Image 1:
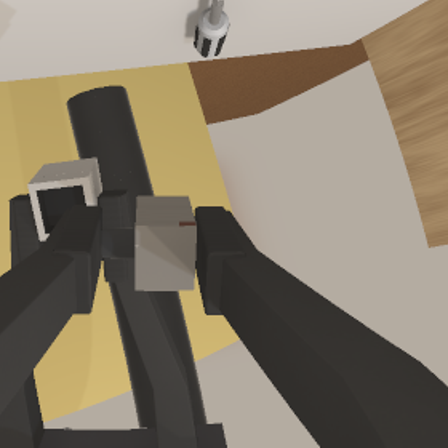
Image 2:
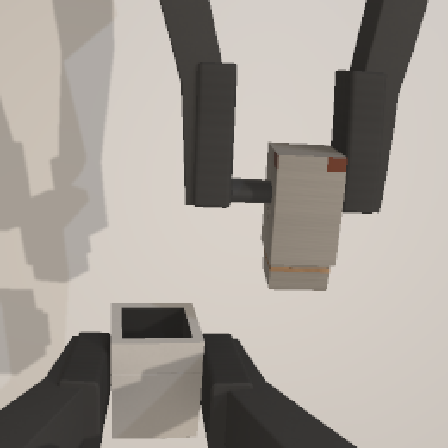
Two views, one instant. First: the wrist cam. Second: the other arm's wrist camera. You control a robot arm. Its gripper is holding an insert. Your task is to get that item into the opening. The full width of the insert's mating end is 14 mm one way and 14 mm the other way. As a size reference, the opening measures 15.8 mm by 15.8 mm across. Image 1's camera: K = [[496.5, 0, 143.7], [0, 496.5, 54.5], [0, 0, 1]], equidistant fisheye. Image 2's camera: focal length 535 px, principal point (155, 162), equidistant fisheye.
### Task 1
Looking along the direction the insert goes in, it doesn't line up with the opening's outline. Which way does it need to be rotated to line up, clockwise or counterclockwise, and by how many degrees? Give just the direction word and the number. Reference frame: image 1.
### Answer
counterclockwise 9.4
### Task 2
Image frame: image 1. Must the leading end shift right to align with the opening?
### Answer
No
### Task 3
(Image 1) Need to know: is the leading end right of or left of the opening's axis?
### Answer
Right
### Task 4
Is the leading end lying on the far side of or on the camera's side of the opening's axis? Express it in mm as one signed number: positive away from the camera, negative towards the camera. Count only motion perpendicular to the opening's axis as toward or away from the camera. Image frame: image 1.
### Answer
-9
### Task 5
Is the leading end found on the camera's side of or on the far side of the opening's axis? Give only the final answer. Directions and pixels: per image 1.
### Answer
Camera's side
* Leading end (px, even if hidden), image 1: (161, 216)
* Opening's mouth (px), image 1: (63, 210)
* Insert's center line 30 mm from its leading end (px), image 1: (165, 256)
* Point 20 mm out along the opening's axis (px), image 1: (52, 231)
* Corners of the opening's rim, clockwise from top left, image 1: (36, 191), (81, 185), (90, 228), (45, 233)
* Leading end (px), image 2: (293, 279)
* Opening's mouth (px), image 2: (155, 322)
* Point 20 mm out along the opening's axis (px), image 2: (157, 245)
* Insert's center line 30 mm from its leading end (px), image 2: (304, 157)
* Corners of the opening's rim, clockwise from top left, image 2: (122, 308), (183, 307), (191, 336), (123, 337)
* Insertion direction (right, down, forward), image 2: [-0.03, 0.98, 0.18]
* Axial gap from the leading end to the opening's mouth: 12 mm
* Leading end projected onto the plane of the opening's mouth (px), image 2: (287, 322)
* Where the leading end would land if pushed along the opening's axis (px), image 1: (160, 204)
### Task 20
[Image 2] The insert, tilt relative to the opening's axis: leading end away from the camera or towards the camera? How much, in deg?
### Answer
0.0°
